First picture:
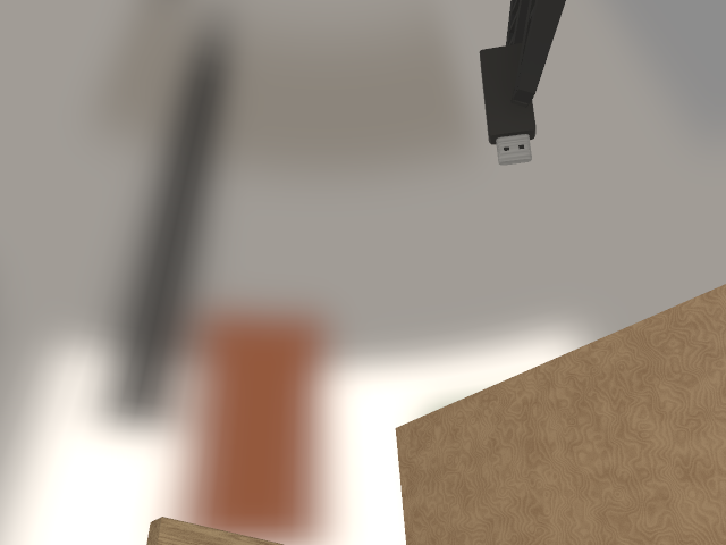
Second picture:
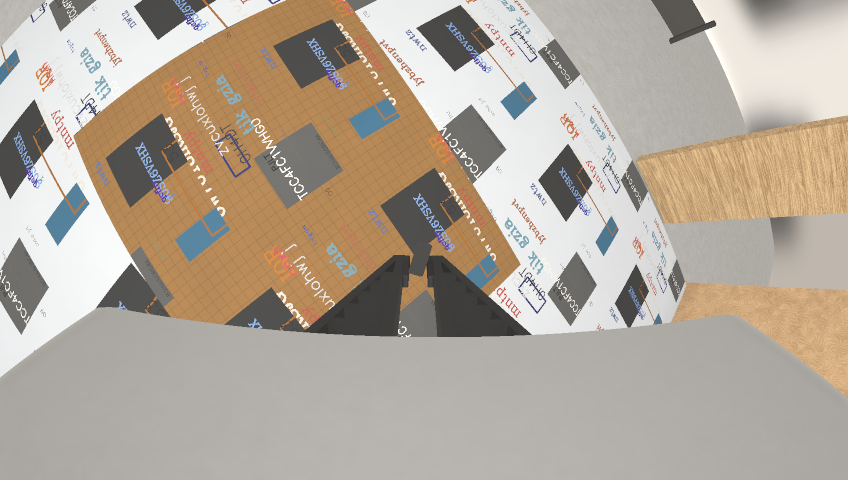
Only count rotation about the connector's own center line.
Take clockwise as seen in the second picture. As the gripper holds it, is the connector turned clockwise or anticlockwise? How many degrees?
clockwise, 17°

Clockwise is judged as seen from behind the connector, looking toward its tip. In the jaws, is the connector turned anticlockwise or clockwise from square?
clockwise

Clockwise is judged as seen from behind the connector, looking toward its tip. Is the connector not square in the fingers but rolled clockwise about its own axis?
yes

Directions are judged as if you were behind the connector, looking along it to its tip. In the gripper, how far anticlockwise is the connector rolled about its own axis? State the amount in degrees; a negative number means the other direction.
-17
